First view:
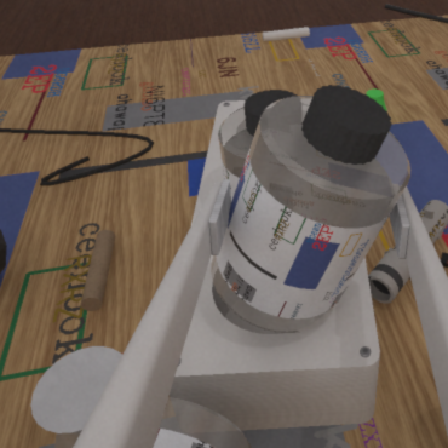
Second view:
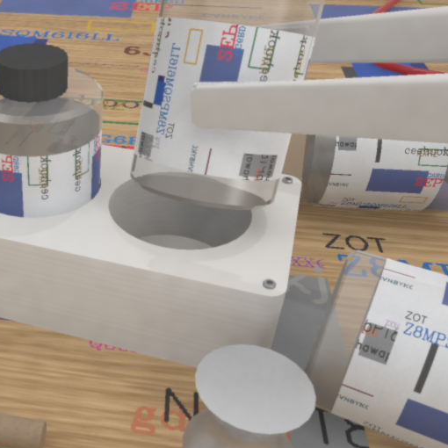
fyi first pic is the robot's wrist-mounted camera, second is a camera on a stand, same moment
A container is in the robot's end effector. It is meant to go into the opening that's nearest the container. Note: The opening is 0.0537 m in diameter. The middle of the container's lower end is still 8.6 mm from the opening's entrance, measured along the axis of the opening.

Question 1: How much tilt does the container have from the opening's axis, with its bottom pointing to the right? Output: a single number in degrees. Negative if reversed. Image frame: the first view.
-20.1

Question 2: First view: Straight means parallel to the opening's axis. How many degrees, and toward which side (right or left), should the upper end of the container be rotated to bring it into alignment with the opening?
20.1° to the left

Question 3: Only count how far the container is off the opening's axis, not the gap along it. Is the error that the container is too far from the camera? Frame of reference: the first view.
No

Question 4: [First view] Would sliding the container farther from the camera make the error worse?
No

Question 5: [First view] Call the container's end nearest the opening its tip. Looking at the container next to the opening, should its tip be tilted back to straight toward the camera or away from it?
Its tip should be tilted back toward the camera.
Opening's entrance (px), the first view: (276, 279)
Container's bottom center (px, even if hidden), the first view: (275, 278)
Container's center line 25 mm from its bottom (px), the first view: (294, 235)
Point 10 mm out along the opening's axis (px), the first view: (275, 263)
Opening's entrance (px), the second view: (179, 207)
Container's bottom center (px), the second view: (199, 191)
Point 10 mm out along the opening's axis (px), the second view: (182, 184)
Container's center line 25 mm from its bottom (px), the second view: (214, 123)
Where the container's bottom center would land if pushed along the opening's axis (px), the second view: (196, 210)
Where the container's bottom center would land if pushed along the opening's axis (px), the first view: (276, 292)

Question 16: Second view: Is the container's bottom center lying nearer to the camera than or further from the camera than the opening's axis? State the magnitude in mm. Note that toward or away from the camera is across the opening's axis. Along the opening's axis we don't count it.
0.7 mm nearer
